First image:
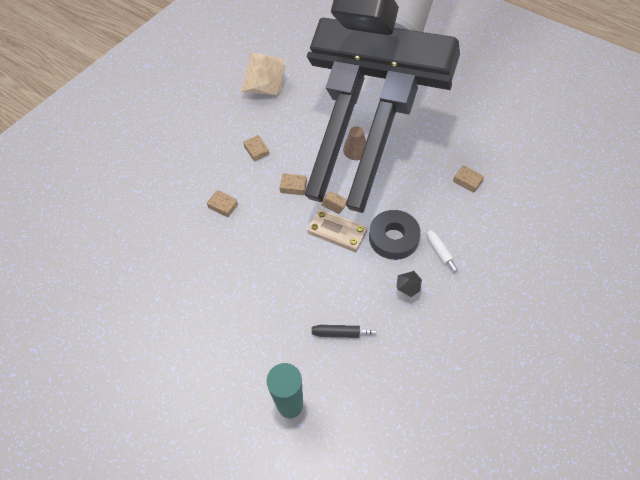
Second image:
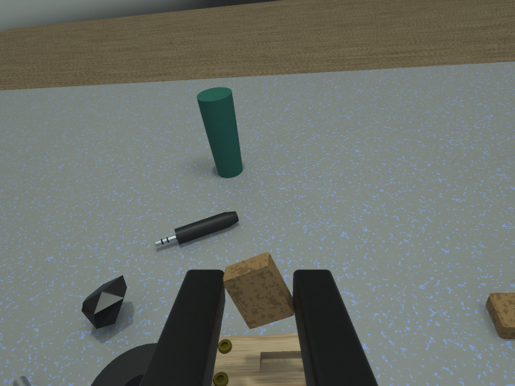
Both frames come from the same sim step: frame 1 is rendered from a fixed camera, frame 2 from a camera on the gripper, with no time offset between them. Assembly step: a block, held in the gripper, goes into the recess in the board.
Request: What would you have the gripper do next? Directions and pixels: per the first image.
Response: Tilt the block's top 10.6 deg left and 21.3 deg away from the camera, pivoting on its lower end. Then slide it straight in.
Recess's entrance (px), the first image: x=331, y=226
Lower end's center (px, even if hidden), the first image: x=331, y=205
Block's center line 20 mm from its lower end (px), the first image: x=336, y=200
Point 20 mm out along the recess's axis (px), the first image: x=331, y=214
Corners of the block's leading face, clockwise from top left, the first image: x=325, y=198, x=341, y=206, x=338, y=213, x=322, y=205
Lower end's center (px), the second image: x=273, y=316
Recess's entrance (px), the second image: x=281, y=361
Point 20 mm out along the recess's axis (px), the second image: x=277, y=334
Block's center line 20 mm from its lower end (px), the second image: x=249, y=274
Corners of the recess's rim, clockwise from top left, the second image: x=260, y=352, x=303, y=350, x=304, y=371, x=259, y=373
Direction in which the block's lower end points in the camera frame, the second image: [0.43, 0.85, 0.31]
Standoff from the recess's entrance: 32.5 mm
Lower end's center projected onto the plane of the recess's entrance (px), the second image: x=281, y=362
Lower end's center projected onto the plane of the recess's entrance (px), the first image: x=331, y=226
